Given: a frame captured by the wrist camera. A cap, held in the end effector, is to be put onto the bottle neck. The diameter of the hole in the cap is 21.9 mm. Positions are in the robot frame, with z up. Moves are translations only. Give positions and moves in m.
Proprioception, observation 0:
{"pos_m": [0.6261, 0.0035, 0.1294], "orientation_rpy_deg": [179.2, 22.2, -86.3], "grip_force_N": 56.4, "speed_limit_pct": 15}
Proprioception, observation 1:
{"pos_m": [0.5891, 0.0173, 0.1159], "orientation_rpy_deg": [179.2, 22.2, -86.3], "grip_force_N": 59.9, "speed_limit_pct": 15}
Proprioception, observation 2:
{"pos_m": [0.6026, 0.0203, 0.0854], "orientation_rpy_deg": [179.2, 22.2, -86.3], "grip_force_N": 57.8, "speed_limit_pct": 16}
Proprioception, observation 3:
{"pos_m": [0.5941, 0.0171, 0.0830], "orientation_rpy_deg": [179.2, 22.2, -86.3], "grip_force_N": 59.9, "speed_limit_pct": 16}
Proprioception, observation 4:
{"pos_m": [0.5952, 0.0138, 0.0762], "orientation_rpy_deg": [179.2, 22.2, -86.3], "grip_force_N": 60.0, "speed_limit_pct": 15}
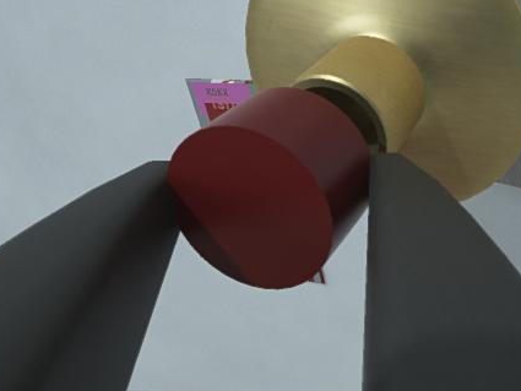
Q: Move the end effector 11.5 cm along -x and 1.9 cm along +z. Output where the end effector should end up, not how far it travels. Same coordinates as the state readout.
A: [0.4802, 0.0138, 0.0952]
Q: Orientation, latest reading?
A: [179.2, 22.2, -86.3]
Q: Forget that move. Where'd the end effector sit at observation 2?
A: [0.6026, 0.0203, 0.0854]
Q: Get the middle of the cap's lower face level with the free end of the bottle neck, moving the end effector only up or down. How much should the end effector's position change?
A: [0.0000, 0.0000, -0.0096]
